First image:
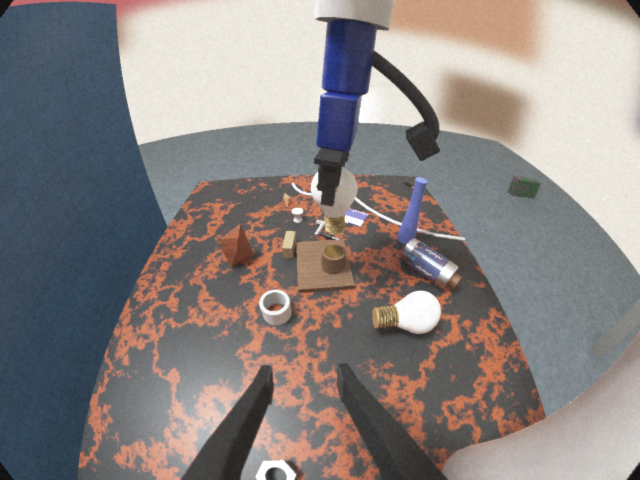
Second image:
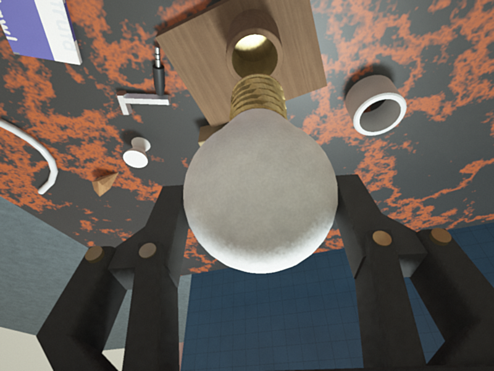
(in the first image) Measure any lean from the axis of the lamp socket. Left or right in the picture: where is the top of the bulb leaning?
Left
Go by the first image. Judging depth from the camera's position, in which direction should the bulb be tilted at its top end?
Toward the camera's position
